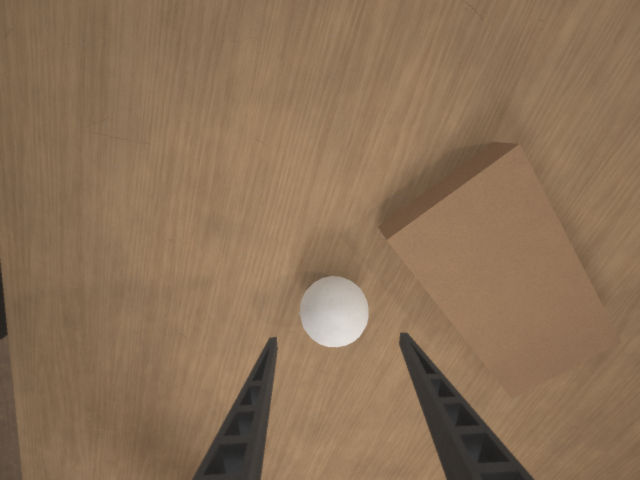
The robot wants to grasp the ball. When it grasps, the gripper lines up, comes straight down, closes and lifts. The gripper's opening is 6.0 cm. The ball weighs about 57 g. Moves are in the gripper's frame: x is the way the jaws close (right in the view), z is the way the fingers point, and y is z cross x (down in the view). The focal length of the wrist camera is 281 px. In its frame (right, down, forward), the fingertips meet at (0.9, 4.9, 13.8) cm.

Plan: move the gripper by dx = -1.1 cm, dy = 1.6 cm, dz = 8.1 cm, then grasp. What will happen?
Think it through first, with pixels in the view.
Open fingertips: (277, 286) and (354, 283)
Their height above the table: 3.3 cm
Way in: clear.
The fingers overlap it by 0.8 cm from their tips.
They only catch its edge, so the first finger pushes it aside.
Answer: A finger catches its edge, and pushes it aside.

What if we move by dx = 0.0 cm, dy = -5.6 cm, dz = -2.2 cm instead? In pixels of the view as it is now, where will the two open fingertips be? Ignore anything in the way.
(257, 259) and (431, 254)

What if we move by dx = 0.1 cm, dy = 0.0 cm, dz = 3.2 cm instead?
(285, 304) and (386, 301)
